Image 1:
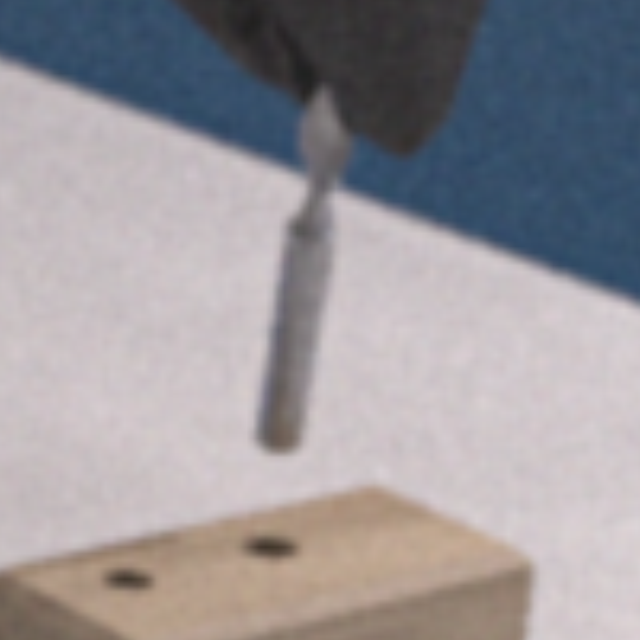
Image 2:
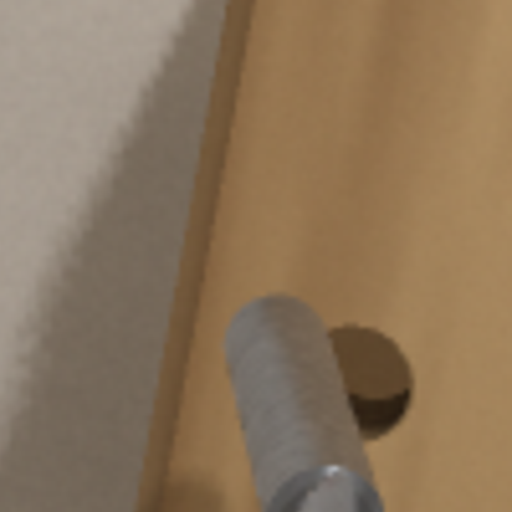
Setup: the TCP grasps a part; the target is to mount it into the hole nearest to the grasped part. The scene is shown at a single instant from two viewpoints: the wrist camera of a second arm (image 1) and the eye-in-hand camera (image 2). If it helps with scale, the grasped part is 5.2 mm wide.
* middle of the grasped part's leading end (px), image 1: [277, 443]
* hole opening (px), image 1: [269, 546]
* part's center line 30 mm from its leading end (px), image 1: [318, 187]
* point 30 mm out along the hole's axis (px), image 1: [292, 265]
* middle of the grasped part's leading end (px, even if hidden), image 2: [274, 341]
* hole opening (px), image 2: [351, 388]
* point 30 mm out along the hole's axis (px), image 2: [287, 500]
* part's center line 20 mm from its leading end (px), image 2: [312, 478]
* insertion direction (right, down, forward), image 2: [0.21, -0.26, 0.94]
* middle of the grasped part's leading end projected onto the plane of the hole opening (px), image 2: [296, 312]
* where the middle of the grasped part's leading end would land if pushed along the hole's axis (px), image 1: [270, 530]
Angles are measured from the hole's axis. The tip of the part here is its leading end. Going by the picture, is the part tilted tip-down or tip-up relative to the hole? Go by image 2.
tip-up
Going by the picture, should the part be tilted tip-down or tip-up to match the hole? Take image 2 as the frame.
tip-down
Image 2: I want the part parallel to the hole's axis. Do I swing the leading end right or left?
right
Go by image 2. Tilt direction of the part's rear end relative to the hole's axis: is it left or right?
right
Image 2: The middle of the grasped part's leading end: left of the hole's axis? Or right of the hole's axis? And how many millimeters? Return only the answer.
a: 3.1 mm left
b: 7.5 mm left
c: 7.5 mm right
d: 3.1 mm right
a
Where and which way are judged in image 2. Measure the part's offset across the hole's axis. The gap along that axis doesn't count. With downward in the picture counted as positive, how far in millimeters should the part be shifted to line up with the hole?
+3.9 mm
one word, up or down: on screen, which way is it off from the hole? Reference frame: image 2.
up
